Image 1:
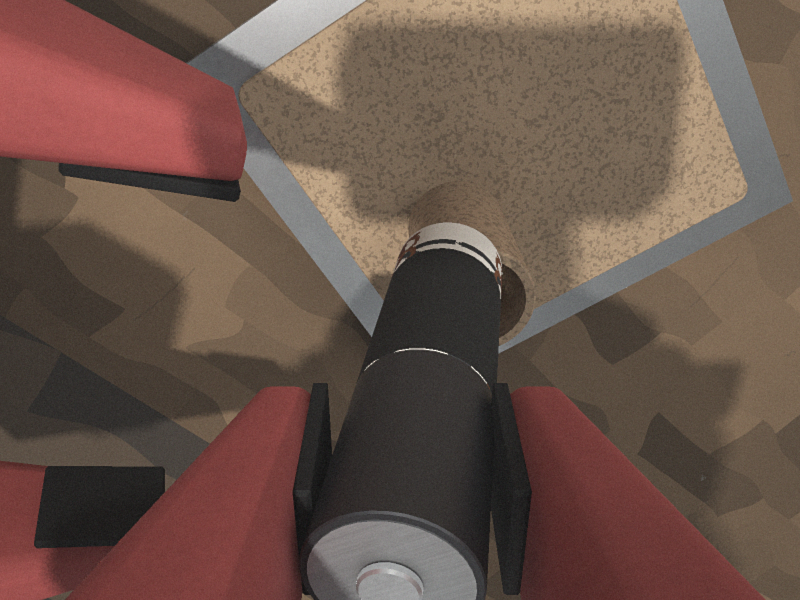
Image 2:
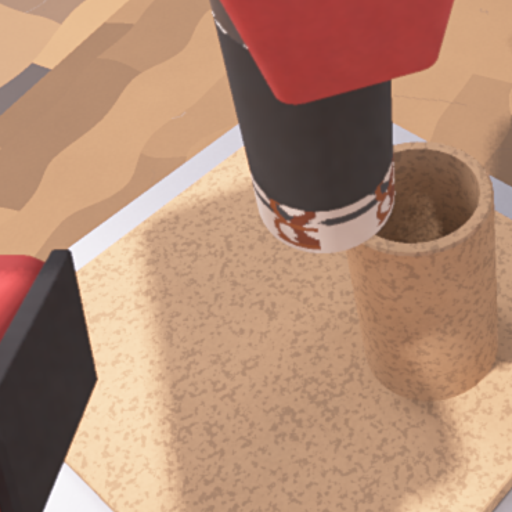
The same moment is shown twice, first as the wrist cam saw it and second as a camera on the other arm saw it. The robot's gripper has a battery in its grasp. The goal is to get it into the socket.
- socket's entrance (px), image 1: (477, 303)
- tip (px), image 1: (449, 269)
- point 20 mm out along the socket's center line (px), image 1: (493, 359)
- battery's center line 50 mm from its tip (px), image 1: (411, 472)
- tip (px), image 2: (326, 195)
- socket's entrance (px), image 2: (415, 193)
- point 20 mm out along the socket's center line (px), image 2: (404, 93)
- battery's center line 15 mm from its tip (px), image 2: (317, 127)
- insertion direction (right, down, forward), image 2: [0.07, 0.73, 0.68]
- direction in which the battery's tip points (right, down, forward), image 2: [0.00, 0.60, 0.80]
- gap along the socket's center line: 12 mm
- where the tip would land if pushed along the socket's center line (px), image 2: (338, 255)
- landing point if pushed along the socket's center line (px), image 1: (442, 240)
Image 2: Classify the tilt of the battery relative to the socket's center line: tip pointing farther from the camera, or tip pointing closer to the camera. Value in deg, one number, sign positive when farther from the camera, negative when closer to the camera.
11
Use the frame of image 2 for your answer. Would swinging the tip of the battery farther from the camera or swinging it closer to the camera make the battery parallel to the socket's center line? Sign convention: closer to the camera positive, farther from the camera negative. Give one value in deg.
11
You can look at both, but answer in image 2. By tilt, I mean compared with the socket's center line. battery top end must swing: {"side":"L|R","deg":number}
{"side":"L","deg":3}
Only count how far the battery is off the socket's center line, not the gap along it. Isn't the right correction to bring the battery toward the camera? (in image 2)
No
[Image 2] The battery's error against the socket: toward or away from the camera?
Toward
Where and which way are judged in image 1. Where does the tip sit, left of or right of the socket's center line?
left
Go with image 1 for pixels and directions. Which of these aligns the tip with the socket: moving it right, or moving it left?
right
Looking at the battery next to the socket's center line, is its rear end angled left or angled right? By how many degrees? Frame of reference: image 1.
left, 11°
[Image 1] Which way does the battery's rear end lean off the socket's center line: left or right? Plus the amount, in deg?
left, 11°
